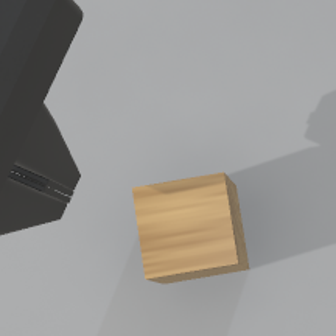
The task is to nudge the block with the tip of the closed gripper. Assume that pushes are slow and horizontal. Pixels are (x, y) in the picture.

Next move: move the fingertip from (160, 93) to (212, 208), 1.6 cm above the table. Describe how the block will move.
It slides, and turns clockwise by about 30° (seen from above).

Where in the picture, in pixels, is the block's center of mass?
(192, 230)

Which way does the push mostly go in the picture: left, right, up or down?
down
